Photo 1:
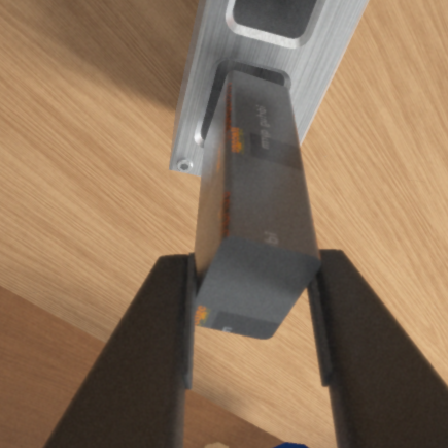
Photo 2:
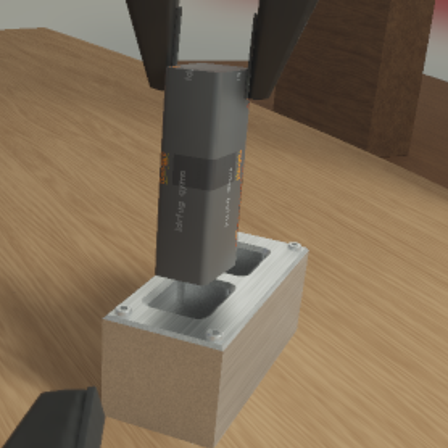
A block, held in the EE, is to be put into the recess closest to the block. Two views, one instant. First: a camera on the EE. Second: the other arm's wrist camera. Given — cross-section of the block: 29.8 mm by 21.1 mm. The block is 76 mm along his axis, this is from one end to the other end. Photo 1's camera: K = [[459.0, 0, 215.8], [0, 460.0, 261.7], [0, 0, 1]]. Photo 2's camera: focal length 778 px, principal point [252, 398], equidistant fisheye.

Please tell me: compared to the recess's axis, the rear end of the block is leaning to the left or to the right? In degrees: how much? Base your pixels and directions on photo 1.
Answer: 1 degree left

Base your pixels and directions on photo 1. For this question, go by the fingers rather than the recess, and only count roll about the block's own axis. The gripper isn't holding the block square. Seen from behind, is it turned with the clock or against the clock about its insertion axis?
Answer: It's turned with the clock.

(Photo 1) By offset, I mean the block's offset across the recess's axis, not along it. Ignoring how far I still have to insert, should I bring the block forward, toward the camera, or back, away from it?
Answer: I should bring it back.

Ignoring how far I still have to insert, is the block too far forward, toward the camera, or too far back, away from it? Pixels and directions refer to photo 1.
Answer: It's too far forward.

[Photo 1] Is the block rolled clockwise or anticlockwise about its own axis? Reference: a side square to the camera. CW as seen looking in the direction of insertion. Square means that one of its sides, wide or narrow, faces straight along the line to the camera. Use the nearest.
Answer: clockwise

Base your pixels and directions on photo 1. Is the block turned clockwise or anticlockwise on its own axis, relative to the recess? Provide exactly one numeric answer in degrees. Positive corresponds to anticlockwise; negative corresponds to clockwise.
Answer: -3

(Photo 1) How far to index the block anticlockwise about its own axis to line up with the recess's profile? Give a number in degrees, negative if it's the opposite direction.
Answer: 3

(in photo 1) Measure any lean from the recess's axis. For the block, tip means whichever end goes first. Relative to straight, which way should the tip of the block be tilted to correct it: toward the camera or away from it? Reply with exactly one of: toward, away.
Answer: toward

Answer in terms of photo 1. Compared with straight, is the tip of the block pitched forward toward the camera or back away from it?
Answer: The tip is pitched back away from the camera.
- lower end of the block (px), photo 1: [245, 120]
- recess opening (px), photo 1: [240, 112]
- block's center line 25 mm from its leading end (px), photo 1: [246, 163]
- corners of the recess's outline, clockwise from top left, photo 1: [219, 60], [288, 77], [257, 156], [197, 142]
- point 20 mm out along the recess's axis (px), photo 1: [242, 146]
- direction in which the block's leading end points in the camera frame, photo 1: [0.03, -0.71, 0.70]
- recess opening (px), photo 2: [190, 293]
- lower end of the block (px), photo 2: [196, 269]
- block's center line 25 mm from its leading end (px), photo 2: [200, 205]
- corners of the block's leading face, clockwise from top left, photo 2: [152, 275], [188, 253], [237, 263], [204, 286]
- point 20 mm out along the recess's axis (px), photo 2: [194, 245]
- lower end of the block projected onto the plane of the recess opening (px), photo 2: [194, 291]
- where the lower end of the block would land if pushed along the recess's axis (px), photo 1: [244, 105]
